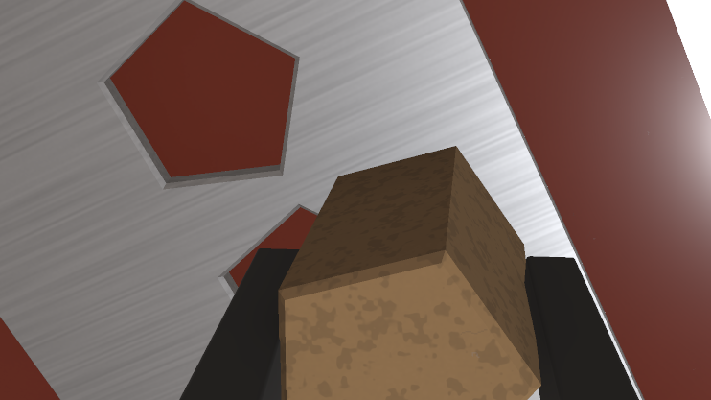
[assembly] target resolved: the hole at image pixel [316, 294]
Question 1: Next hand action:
Swing the held item's rear end 4° right and 3° away from the camera, pivoting on its leading end. Roll it 27° counterclockwise, as seen from its rear end. Shift the held item 20.5 mm left and 24.5 mm away from the camera. Then slide it straight in.
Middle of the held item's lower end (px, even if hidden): [420, 235]
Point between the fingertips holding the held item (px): [415, 281]
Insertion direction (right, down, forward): [0.02, -0.33, 0.94]
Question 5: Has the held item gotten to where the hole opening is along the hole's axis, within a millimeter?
No
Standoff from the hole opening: 12.5 mm
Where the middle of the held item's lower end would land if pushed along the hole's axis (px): [421, 210]
